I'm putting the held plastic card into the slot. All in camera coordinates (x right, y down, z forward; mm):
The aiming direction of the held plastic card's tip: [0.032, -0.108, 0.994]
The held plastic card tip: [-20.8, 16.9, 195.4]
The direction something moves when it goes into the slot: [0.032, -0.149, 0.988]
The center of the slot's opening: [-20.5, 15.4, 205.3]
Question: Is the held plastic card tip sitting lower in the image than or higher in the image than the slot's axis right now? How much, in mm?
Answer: 0.0 mm
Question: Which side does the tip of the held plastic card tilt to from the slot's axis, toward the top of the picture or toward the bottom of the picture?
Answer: Down
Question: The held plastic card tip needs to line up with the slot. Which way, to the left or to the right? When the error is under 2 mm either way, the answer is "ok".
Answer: ok
